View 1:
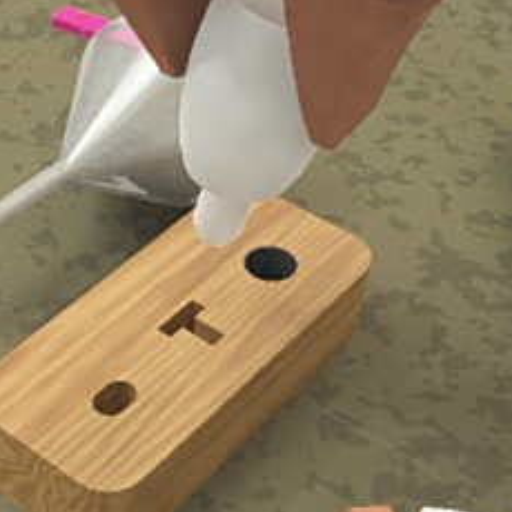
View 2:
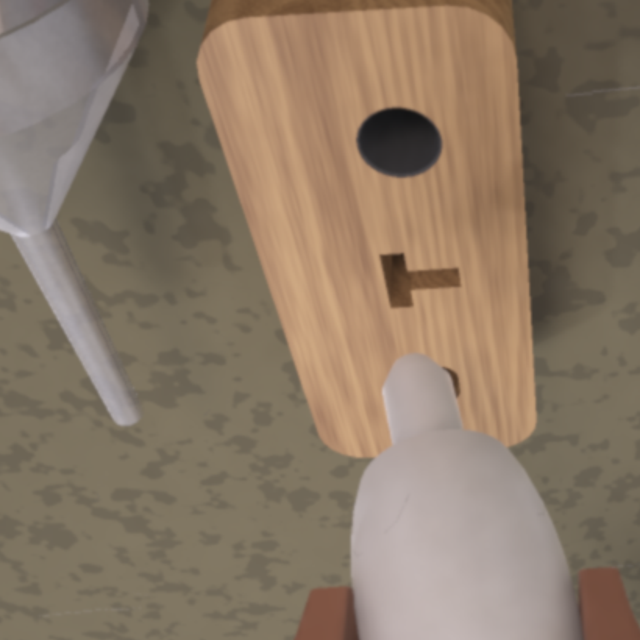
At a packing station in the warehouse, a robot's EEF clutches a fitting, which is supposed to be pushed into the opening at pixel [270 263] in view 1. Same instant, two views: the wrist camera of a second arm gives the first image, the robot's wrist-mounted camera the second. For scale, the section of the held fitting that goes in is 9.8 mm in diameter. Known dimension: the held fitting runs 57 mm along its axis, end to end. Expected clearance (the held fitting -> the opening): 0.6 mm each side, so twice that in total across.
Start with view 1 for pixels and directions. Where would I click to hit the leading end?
x=214, y=235
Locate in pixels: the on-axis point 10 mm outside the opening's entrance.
x=275, y=228
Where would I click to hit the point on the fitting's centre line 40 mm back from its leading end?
x=265, y=74
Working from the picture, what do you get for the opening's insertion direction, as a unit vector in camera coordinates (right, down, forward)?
[0.02, 0.67, 0.74]
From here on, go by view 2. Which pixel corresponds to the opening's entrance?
x=399, y=143
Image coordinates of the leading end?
x=412, y=367
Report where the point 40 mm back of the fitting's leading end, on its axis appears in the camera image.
x=467, y=613
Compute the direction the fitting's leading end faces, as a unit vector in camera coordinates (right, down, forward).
[-0.24, -0.78, 0.58]
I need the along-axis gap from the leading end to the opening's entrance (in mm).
21.7 mm
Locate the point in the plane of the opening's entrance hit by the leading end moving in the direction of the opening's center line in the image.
x=414, y=260
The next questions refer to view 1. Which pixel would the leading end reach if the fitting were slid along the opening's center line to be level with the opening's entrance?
x=206, y=314
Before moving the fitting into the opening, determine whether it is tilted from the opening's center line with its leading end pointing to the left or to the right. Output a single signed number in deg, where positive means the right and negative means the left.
-9
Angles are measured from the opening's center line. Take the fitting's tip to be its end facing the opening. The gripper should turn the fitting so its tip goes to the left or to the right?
So the tip goes to the right.
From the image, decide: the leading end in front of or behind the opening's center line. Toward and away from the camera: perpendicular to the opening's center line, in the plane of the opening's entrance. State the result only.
In front
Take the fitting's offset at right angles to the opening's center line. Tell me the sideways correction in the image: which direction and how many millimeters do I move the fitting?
Right, 12.1 mm
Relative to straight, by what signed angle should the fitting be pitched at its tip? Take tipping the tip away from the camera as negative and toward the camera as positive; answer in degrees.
+5°
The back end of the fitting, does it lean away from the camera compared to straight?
No
